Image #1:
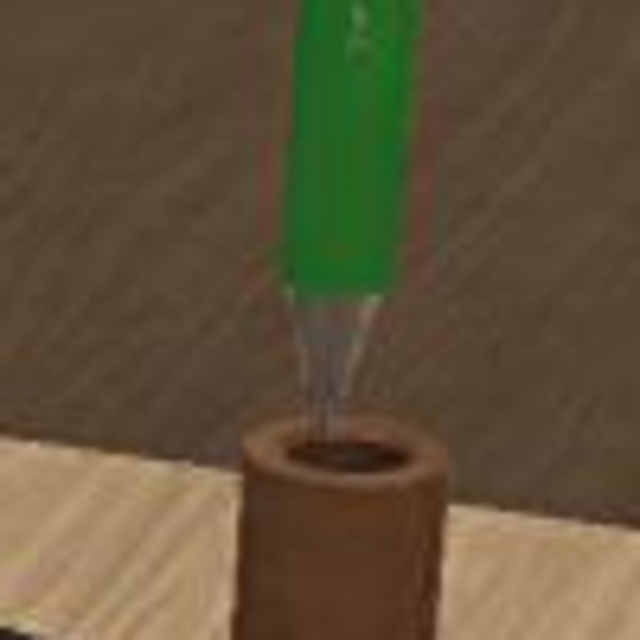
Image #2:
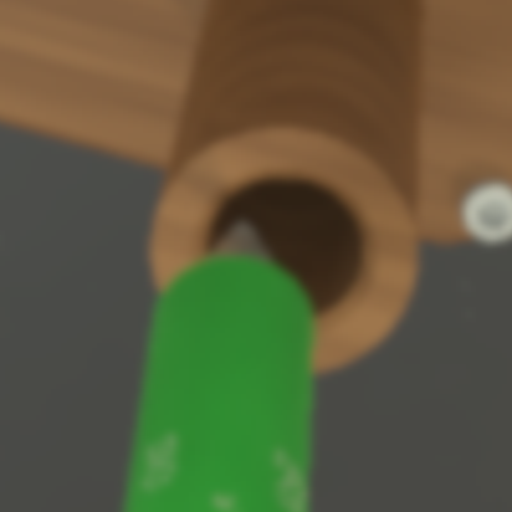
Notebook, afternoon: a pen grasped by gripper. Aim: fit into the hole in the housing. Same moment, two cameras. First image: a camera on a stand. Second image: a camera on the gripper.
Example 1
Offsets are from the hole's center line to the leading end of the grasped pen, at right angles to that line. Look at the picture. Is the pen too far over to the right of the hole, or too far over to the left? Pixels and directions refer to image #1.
left
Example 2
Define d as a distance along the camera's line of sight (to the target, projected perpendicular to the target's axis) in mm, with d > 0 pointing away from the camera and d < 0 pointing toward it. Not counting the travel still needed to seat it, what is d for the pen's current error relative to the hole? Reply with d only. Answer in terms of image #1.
2.5
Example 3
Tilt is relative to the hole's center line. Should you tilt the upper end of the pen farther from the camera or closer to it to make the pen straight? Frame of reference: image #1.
farther
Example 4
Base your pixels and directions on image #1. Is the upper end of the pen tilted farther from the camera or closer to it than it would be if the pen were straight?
closer
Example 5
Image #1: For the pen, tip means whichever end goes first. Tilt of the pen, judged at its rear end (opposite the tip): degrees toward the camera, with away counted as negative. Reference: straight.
3°
